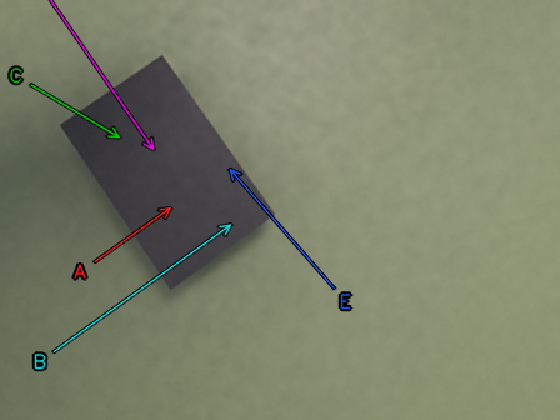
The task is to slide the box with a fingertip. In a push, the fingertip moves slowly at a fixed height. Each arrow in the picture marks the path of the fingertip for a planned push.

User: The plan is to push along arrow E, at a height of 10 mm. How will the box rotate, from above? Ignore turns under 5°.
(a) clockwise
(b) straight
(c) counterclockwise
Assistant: c
